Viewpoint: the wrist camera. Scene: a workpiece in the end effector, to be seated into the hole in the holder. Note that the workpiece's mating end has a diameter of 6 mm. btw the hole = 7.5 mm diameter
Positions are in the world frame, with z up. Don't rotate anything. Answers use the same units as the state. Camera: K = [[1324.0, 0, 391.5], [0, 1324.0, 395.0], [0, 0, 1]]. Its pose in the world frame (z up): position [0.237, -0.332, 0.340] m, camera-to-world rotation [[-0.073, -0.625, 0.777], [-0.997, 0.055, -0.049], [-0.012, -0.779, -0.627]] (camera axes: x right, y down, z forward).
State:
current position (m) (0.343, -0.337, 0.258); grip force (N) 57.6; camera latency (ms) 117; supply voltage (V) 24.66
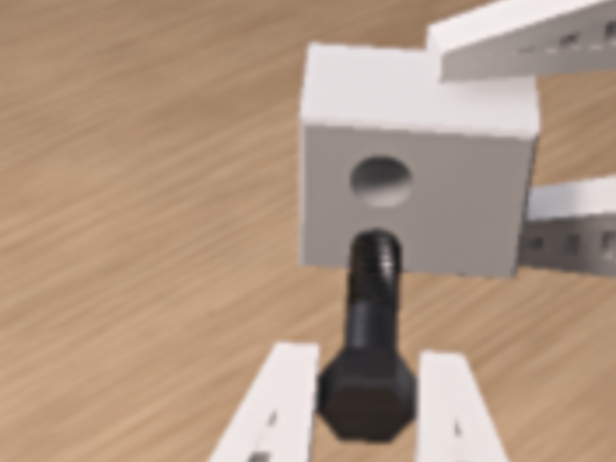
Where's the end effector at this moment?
(0.343, -0.337, 0.258)

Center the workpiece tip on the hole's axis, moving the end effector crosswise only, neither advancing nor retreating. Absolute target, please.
(0.343, -0.337, 0.258)
